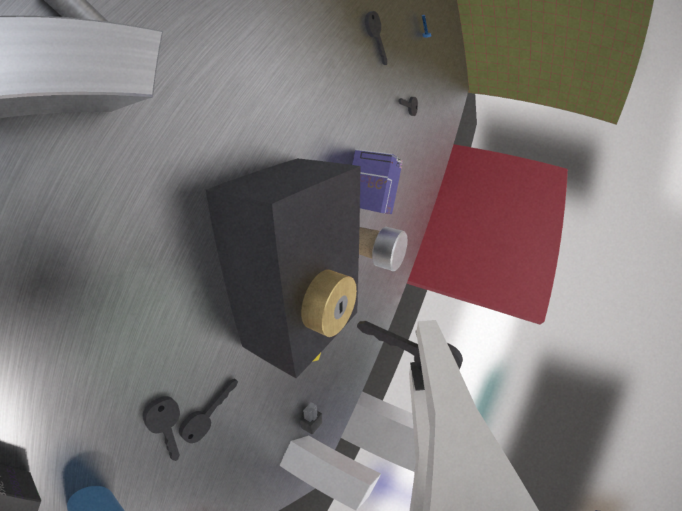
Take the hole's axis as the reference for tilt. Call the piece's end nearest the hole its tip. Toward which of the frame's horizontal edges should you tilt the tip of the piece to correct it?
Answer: Toward the bottom edge
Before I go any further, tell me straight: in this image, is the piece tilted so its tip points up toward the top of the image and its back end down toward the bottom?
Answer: Yes
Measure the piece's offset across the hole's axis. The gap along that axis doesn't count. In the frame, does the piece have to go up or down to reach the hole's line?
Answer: It has to go up in the frame.
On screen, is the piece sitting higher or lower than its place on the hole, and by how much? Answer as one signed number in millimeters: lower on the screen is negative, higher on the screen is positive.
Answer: -4.3 mm
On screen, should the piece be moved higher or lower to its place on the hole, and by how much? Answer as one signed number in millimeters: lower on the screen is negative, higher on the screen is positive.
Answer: +4.3 mm
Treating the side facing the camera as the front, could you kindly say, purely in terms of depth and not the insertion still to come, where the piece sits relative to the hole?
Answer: In front of it
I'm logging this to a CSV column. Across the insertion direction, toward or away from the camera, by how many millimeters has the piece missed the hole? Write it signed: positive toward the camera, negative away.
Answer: 2.0
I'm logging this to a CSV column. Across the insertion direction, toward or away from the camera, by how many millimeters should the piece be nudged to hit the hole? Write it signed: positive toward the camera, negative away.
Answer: -2.0
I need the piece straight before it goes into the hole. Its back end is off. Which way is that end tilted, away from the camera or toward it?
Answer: Away from the camera.
